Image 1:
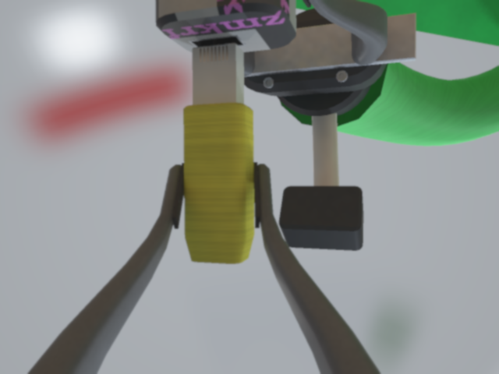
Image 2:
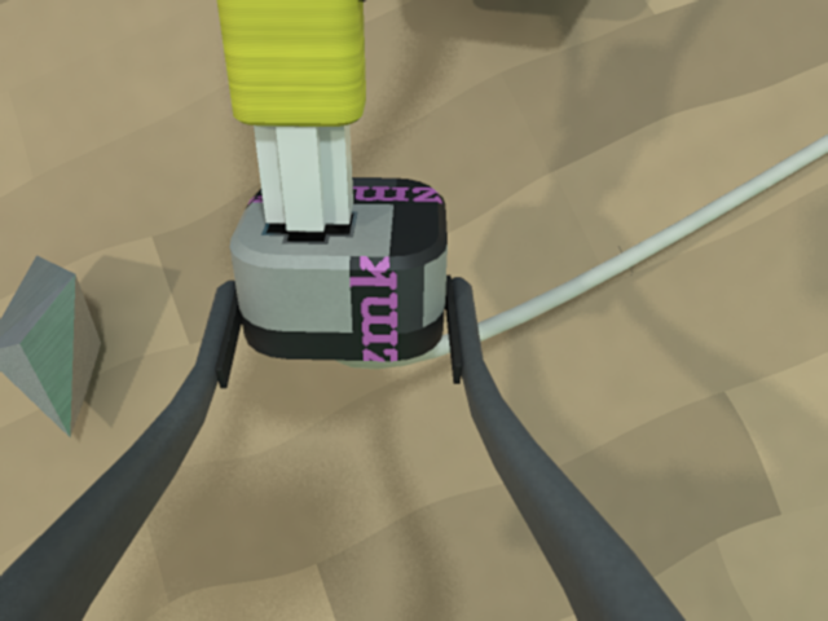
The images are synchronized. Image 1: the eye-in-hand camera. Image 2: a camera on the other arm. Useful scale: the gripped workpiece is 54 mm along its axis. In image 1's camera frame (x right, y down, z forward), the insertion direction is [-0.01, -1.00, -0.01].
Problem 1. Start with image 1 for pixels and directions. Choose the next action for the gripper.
It's lined up and straight, so slide it straight in.
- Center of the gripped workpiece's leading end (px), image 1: (218, 49)
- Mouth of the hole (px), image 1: (217, 43)
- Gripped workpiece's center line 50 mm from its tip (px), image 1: (220, 243)
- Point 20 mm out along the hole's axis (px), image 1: (218, 121)
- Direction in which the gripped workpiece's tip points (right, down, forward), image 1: [-0.01, -1.00, -0.01]
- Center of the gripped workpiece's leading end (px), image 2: (310, 214)
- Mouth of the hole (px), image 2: (311, 223)
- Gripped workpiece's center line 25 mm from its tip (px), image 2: (295, 30)
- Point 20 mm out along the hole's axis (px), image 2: (299, 83)
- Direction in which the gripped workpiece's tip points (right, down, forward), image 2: [0.00, 0.83, 0.56]
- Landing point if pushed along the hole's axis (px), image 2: (311, 223)
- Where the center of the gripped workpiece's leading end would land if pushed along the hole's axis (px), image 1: (218, 43)

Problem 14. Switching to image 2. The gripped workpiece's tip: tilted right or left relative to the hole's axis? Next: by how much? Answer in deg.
0°
